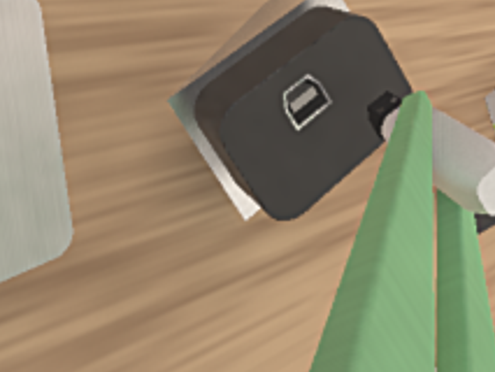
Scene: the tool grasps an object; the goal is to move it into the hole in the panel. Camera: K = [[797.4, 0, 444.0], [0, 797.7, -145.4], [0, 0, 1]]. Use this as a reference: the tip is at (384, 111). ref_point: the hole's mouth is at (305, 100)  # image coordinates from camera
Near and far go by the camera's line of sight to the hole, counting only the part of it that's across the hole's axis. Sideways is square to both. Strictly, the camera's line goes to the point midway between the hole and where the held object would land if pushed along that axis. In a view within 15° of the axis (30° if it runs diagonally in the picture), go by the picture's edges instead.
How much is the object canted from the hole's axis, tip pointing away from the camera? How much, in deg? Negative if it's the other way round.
2
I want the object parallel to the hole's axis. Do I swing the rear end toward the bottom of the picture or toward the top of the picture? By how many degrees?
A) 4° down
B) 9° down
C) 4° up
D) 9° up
C
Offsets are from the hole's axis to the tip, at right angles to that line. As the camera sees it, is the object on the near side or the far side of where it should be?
the far side
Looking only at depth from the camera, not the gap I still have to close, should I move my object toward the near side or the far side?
Toward the near side.
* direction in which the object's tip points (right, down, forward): [-0.48, 0.01, 0.88]
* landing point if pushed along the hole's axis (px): (362, 100)
